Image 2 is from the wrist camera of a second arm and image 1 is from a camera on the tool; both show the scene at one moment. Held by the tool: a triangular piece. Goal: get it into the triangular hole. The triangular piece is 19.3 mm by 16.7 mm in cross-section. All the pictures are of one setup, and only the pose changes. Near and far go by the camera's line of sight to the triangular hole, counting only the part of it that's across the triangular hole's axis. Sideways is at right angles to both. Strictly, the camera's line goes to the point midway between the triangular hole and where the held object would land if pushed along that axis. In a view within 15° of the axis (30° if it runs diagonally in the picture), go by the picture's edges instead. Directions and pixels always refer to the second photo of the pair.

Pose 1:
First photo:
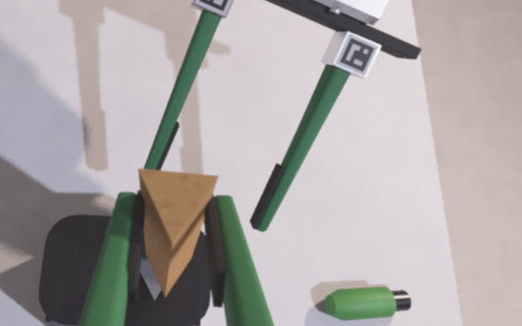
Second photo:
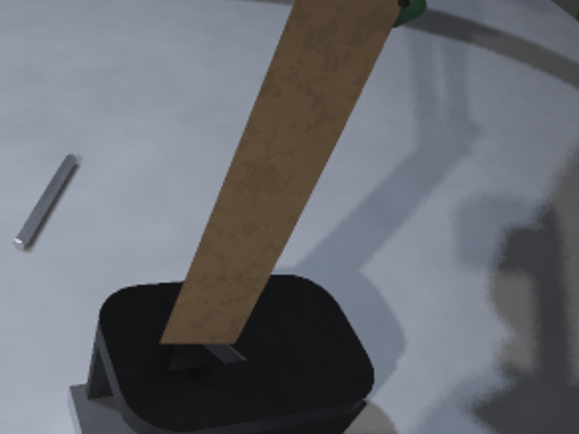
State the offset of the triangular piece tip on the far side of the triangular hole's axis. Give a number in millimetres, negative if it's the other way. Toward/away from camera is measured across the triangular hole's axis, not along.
-2.0

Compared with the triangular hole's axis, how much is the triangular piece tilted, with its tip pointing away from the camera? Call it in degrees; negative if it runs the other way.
-5.3

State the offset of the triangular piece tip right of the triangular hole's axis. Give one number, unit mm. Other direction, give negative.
-3.8

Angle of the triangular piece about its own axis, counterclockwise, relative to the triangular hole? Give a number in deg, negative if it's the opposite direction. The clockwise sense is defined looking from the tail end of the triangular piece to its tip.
-4.1

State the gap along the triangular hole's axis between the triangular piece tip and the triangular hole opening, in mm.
7.6 mm

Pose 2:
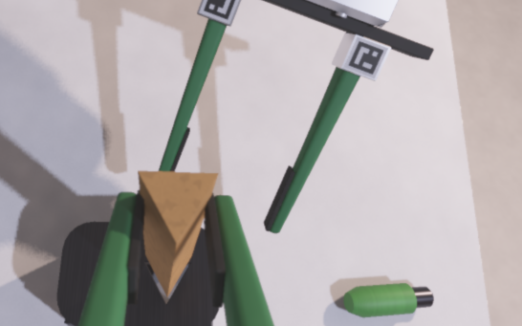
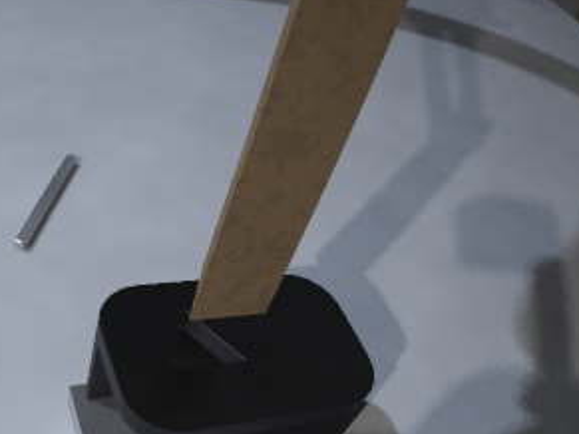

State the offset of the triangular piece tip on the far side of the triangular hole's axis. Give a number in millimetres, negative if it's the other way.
0.0

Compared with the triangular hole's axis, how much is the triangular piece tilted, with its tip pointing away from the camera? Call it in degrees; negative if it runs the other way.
0.0

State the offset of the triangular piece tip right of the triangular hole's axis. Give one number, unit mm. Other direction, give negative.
0.0

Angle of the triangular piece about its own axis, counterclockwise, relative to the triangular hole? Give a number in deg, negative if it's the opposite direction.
0.0

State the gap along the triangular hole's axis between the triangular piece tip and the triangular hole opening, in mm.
17.6 mm
